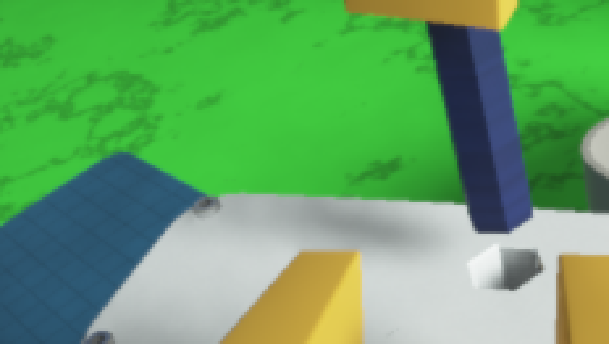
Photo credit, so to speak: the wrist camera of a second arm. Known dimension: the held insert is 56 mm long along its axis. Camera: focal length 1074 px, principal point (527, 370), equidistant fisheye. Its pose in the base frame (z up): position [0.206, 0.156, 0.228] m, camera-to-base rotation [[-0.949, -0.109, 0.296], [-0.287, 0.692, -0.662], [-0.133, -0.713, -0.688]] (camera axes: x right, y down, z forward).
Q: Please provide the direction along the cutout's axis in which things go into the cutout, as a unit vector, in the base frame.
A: [0.00, 0.00, -1.00]
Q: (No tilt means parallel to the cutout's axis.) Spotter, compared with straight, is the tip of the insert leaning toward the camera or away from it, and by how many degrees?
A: Toward the camera, 2°
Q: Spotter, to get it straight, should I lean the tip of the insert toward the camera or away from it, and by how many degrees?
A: Away from the camera, 2°
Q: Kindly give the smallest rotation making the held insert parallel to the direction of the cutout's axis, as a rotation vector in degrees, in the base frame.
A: [-2, -2, 0]
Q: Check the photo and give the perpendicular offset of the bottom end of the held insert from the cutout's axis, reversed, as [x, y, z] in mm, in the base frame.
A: [0.4, 0.6, 0.0]
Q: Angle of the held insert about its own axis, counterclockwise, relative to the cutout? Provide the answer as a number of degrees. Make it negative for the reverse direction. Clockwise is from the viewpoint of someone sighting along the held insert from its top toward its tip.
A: 1
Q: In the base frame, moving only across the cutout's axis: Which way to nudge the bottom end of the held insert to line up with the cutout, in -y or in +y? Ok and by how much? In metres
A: 0.001 m +y
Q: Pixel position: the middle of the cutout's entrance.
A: (505, 266)
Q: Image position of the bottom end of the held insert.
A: (501, 219)
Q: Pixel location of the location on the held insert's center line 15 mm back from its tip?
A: (481, 120)
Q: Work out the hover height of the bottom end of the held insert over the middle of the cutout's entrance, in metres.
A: 0.008
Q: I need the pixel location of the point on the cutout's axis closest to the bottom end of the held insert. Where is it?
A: (497, 221)
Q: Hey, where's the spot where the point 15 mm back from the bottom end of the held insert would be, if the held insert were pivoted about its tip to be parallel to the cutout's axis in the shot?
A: (483, 122)
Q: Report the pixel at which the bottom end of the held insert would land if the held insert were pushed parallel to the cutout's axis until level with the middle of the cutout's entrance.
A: (509, 263)
